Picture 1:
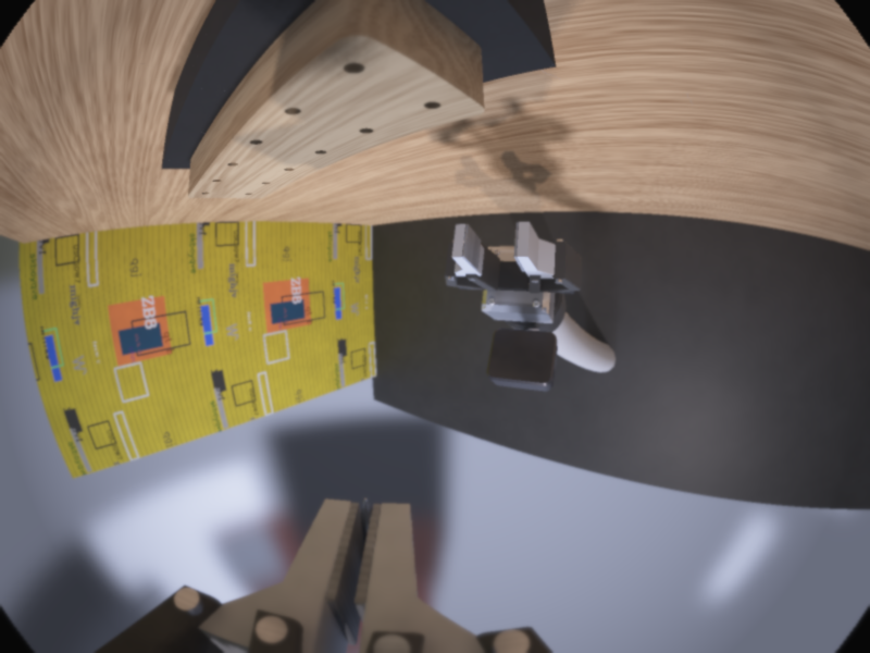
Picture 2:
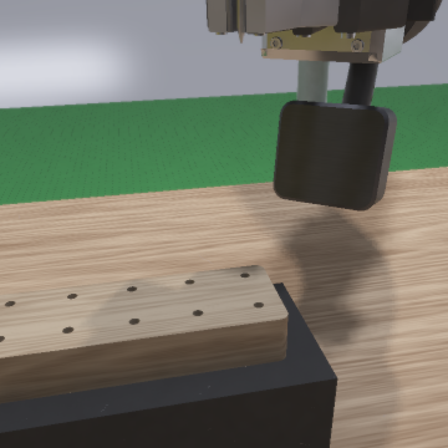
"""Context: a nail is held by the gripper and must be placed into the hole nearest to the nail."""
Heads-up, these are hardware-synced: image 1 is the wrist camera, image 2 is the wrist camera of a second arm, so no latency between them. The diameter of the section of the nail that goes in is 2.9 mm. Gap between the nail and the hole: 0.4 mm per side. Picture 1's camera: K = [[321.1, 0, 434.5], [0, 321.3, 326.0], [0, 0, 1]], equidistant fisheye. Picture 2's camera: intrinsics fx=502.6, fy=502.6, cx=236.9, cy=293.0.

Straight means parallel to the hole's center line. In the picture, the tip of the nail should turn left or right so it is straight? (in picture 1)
left

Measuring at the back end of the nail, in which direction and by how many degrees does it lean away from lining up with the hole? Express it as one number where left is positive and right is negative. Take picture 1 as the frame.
+2°

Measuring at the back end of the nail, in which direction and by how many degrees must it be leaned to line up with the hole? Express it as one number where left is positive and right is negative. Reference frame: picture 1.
-2°
